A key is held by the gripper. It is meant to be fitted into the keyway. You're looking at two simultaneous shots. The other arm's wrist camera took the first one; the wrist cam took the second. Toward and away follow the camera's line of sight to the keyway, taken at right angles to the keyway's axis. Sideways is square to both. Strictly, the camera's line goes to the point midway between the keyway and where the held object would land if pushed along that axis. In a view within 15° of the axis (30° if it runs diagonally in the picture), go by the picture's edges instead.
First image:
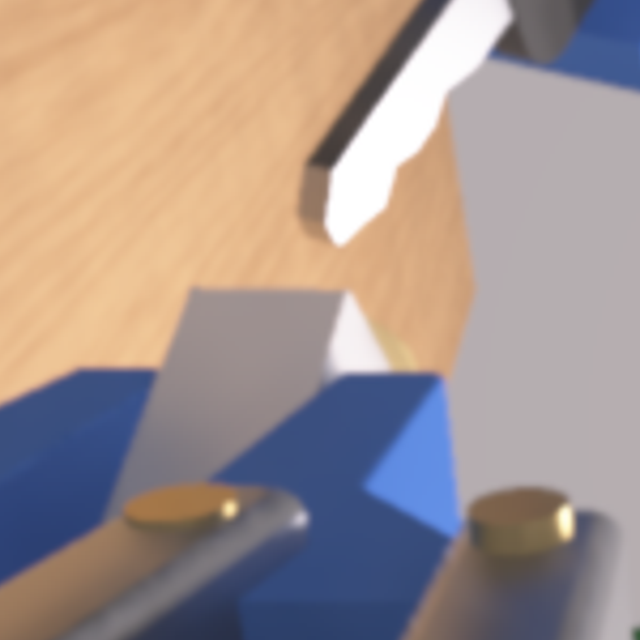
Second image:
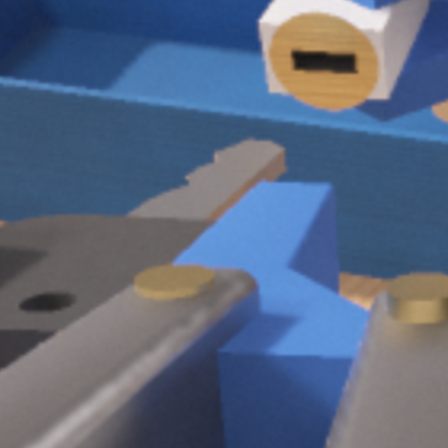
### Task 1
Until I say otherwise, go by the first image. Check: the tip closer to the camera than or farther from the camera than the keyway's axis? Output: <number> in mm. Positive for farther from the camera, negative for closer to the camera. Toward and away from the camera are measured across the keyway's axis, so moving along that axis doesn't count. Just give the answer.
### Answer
6

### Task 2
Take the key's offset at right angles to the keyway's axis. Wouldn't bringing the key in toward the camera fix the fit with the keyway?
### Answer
Yes

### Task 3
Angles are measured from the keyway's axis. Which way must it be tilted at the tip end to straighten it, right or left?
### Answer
right

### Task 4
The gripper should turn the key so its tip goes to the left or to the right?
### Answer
So the tip goes to the right.

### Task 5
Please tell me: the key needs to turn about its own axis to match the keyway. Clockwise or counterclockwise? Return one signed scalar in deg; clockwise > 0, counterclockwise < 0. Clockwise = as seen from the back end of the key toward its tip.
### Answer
1
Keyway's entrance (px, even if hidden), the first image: x=310, y=356
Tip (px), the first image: x=317, y=231
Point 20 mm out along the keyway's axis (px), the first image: x=376, y=144
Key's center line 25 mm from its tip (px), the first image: x=463, y=16
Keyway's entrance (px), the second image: x=324, y=61
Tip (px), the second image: x=259, y=150
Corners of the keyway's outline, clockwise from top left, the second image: x=290, y=49, x=355, y=53, x=358, y=74, x=293, y=70
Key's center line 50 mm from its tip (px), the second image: x=51, y=324
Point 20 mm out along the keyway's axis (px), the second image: x=280, y=139
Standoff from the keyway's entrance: 15 mm
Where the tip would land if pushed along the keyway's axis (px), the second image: x=293, y=92
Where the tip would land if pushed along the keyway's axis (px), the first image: x=265, y=392

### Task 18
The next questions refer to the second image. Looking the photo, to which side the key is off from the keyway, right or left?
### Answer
Left

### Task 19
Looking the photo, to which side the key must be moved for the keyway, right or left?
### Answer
Right

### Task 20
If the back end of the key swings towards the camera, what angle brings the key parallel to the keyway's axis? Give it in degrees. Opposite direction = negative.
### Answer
-13
